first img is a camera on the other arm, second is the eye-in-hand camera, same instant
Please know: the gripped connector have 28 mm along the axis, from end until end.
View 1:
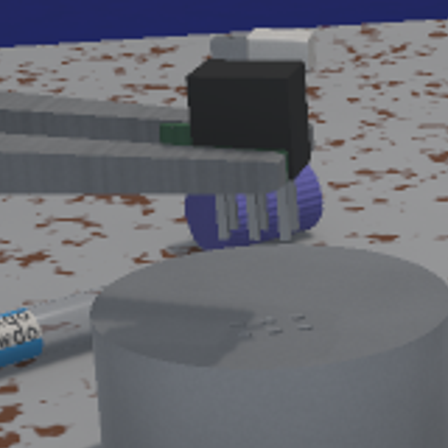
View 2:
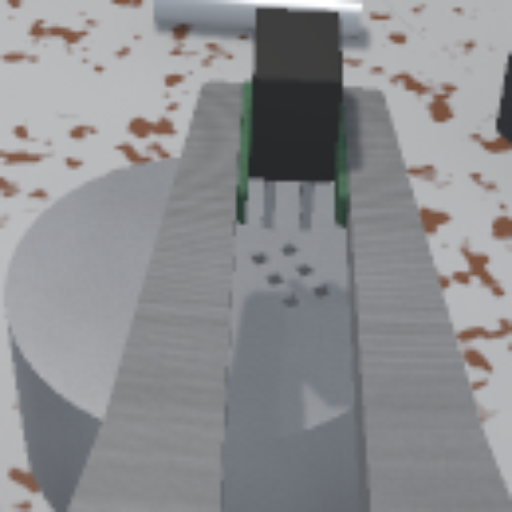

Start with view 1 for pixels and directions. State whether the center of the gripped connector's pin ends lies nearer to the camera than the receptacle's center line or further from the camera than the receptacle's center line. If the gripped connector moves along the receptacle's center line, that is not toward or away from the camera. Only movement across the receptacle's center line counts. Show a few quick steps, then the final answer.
View 1: bottom at (259, 233), receptacle at (271, 326)
View 2: bottom at (286, 202), receptacle at (290, 273)
Let g be the gap along the axis, d the offset away from view 1's camera, and s the offset to the right in view 1
s ≈ -1.2 mm
In view 1 it looks 15.2 mm out along the axis: 0.93 g + 0.36 d = 15.2
In view 2 it looks -1.2 mm across the axis (right is positive): -0.95 d - 0.33 s = -1.2
Solving: g = 15.7 mm, d = 1.7 mm
So: Further
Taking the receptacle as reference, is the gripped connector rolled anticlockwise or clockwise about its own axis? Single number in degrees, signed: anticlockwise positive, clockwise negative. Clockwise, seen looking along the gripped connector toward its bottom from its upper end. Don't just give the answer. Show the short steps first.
Across its bottom, its midline runs from (224, 232) to (294, 234)
Matched to the receptacle, that would run from (224, 238) to (294, 229)
So it's rolled about 28° clockwise
So: -28
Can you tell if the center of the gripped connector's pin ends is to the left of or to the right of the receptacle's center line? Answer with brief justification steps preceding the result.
Bottom at (259, 233), receptacle at (271, 326)
Gap along the axis ≈ 15.6 mm
Pushed straight in, it lands at (264, 322)
Its miss has a component of 7.2 px to the left
Scale that way ≈ 6.07 px/mm
Offset = 7.2 / 6.07 = 1.2 mm
So: Left
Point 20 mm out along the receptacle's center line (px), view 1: (265, 210)
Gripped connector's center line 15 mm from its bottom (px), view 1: (251, 144)
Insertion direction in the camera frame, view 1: [-0.01, 0.92, 0.40]
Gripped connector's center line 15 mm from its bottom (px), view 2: (292, 119)
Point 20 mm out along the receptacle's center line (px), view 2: (297, 171)
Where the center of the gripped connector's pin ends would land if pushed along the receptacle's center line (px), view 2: (281, 281)
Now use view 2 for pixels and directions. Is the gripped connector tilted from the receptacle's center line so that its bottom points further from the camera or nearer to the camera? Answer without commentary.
Further
